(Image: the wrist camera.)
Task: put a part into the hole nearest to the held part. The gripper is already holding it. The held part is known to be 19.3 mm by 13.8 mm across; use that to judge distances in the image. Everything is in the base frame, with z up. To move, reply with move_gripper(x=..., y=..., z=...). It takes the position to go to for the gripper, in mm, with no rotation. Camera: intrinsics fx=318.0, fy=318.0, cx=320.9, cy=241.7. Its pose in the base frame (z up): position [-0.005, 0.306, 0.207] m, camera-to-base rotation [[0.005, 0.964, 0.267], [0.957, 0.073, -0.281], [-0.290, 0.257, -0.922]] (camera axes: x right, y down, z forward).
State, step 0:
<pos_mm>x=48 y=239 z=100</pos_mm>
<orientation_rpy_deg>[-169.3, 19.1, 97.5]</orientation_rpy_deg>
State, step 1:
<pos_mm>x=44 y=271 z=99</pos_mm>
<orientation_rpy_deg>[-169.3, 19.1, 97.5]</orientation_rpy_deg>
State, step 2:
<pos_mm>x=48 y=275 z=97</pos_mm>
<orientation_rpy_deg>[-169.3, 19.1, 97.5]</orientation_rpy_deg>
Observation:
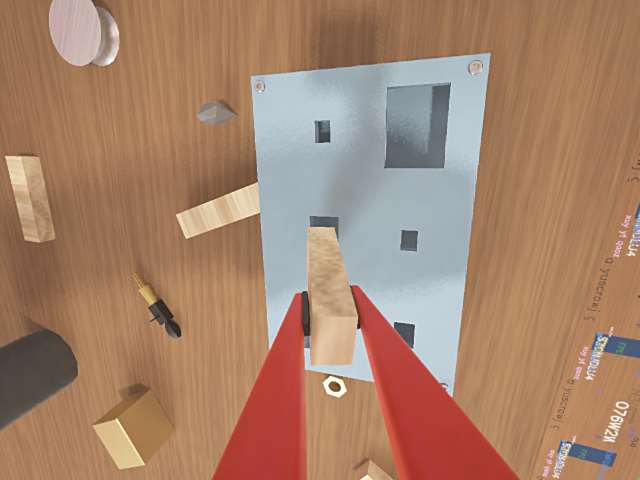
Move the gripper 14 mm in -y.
move_gripper(x=48, y=261, z=97)
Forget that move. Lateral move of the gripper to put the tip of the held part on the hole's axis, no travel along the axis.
move_gripper(x=46, y=274, z=97)
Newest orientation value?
[-169.3, 19.1, 97.5]
